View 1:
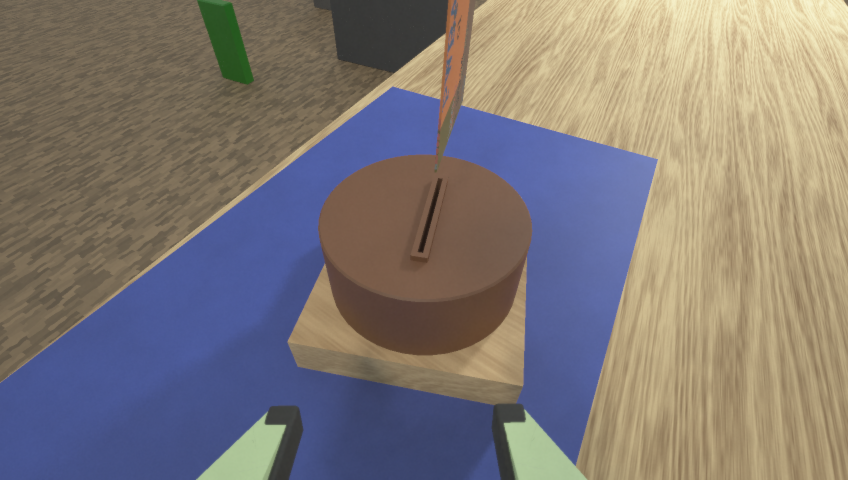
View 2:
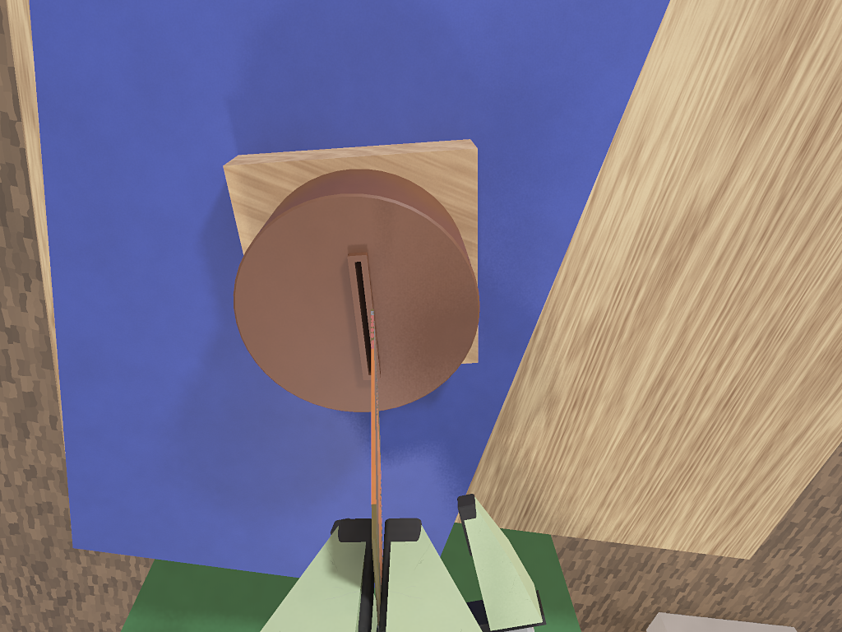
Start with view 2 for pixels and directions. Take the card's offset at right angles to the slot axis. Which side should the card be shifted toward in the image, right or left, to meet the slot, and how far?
Left, 6 mm

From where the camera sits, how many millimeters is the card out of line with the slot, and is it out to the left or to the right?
6 mm, to the right

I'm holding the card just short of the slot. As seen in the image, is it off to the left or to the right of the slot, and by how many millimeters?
To the right, 6 mm

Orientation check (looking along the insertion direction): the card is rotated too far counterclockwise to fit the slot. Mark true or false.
False

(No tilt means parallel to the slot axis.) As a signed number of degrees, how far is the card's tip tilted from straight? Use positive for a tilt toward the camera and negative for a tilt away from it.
+2°

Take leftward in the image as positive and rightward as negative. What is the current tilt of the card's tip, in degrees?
3°

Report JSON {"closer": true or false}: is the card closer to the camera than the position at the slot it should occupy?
{"closer": true}

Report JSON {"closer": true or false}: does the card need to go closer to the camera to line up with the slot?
{"closer": false}

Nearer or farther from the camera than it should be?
nearer
